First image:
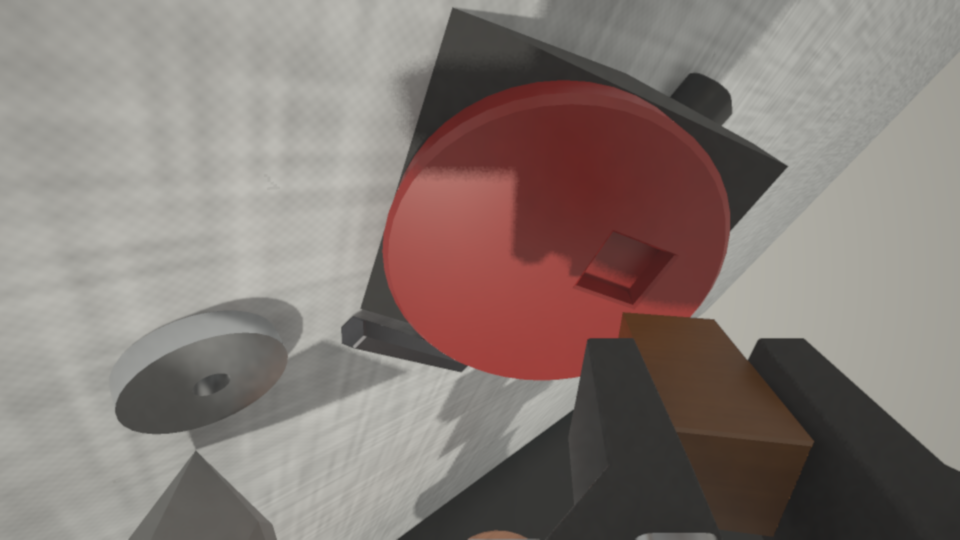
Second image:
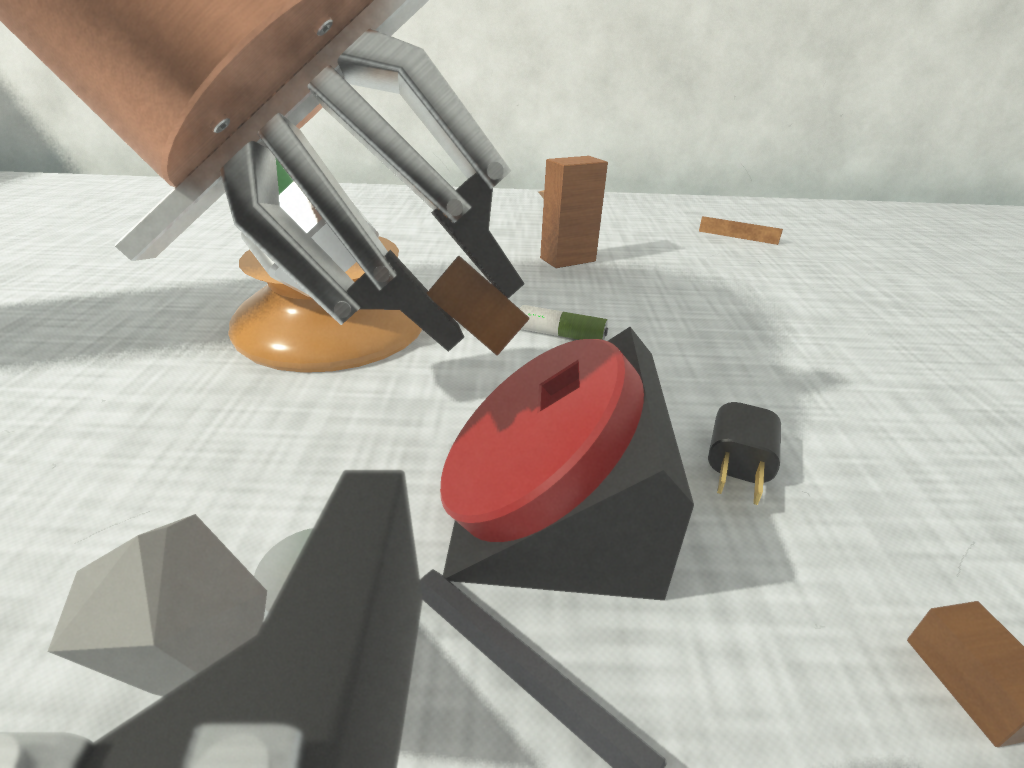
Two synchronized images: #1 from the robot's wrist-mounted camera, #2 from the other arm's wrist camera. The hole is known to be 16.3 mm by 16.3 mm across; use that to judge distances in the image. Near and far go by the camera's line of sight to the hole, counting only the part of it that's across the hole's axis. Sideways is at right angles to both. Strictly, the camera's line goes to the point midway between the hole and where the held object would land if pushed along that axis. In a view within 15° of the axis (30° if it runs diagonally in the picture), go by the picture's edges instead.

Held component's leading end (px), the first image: x=659, y=351
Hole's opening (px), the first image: x=624, y=272
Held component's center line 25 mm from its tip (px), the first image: x=711, y=459
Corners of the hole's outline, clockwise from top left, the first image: x=613, y=233, x=675, y=257, x=633, y=306, x=576, y=286
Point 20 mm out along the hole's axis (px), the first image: x=651, y=333
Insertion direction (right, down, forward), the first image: [0.02, -0.59, 0.81]
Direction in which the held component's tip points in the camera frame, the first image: [0.13, -0.37, 0.92]
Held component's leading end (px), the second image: x=512, y=335
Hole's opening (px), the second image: x=558, y=385
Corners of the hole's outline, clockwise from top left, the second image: x=540, y=384, x=577, y=361, x=578, y=386, x=538, y=411
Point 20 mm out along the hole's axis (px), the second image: x=521, y=345
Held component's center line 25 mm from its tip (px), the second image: x=453, y=284
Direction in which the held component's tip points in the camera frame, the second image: [0.75, 0.65, 0.13]
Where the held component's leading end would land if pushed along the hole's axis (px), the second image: x=558, y=385
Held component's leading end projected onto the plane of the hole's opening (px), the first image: x=624, y=273
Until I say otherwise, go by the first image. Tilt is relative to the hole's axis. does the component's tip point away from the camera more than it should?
yes
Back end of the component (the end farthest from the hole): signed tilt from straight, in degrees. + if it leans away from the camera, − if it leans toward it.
-15.2°
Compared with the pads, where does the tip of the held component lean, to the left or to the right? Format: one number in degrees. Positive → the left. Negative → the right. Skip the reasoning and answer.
-7.6
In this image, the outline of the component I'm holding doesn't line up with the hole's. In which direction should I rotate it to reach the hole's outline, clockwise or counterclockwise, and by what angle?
Clockwise, 22.0°.
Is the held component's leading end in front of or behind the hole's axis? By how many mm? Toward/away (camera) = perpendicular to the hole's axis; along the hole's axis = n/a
0 mm
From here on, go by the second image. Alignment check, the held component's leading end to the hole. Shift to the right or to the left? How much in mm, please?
0 mm
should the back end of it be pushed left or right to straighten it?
right
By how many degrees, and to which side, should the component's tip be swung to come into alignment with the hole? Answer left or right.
6.4 degrees, left
